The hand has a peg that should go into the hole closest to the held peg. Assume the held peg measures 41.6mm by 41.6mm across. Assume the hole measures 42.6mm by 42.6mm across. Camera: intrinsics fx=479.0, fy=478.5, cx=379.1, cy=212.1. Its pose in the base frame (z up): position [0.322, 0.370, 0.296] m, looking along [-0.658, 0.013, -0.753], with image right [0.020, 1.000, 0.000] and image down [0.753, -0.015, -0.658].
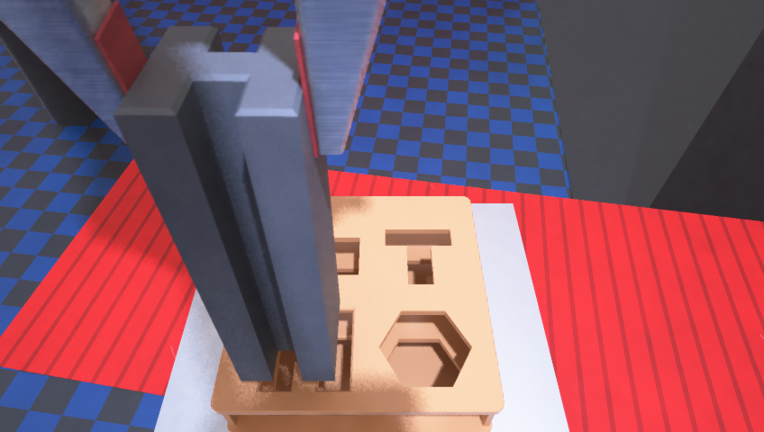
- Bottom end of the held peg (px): [293, 339]
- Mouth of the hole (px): [308, 347]
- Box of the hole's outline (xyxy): [258, 309, 352, 389]
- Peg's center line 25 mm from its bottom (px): [286, 311]
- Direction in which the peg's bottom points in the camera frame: [-0.01, 0.68, 0.73]
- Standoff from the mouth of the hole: 12 mm
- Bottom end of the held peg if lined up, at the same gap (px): [305, 336]
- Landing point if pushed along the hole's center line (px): [297, 350]
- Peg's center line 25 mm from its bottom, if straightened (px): [286, 313]
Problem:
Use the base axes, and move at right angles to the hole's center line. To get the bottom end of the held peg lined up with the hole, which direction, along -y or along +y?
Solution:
+y
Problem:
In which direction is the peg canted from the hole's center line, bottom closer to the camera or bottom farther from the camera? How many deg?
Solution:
1° closer
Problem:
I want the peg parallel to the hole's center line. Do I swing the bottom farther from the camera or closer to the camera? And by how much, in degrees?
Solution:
1° farther
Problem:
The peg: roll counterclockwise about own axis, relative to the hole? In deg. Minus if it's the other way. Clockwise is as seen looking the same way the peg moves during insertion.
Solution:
0
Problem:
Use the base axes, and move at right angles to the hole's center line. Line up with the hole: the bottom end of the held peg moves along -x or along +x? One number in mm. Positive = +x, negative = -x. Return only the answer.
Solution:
-2
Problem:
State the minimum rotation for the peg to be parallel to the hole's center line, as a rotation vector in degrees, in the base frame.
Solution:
[1, 2, 0]
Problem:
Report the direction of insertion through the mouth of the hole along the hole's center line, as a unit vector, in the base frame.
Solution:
[0.00, 0.00, -1.00]
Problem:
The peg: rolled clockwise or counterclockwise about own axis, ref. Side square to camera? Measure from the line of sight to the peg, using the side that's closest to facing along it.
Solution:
Clockwise
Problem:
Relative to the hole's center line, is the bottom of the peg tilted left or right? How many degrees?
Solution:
1° left
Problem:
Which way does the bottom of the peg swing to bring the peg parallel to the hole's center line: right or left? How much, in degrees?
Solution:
1° right
